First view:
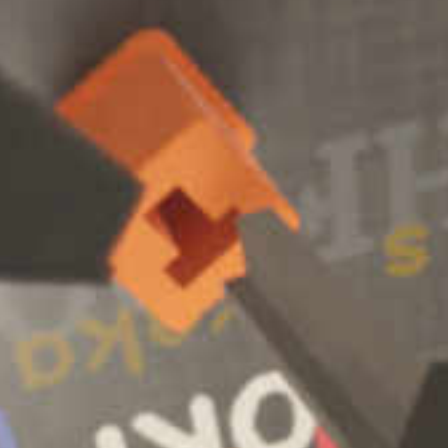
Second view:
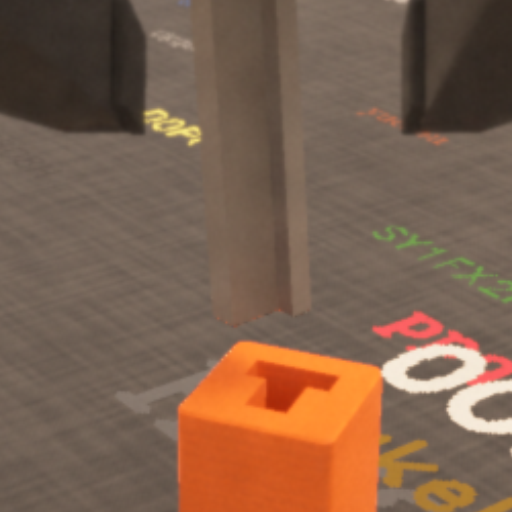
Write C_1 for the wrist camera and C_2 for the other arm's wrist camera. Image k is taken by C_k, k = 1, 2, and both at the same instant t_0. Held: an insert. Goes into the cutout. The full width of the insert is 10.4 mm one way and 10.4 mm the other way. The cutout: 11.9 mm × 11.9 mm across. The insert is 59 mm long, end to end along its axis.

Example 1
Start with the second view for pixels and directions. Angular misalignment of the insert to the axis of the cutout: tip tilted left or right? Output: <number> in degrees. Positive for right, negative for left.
3.8
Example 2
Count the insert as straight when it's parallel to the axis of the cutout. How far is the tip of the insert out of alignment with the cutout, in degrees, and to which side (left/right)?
3.8 degrees, right
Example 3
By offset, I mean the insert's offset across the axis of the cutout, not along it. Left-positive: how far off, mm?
4 mm
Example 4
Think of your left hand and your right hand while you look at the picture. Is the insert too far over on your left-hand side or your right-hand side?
It's too far over on the left-hand side.
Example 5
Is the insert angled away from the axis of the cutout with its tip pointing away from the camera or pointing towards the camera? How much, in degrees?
1.7° towards
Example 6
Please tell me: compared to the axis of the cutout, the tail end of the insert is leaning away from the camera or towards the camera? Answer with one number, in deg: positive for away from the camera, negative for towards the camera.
1.7
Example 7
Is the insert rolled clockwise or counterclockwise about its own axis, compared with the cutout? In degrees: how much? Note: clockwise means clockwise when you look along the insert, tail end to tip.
29.7° clockwise
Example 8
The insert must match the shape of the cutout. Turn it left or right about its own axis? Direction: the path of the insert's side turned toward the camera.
right
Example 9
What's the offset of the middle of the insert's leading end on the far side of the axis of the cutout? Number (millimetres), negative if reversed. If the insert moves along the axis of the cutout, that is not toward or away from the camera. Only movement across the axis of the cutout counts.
5
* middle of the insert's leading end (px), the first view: [258, 249]
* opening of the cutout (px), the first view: [189, 230]
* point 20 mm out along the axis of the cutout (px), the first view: [238, 314]
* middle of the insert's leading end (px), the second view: [255, 312]
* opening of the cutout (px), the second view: [282, 387]
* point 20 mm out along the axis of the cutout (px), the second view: [284, 247]
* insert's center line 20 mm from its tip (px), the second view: [245, 167]
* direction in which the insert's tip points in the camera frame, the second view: [0.04, 0.92, 0.39]
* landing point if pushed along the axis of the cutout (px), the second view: [254, 370]
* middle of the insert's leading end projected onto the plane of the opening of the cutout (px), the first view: [236, 216]
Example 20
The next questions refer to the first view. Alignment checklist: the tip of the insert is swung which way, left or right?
left
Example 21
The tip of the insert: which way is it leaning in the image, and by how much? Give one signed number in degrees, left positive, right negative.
4.1°
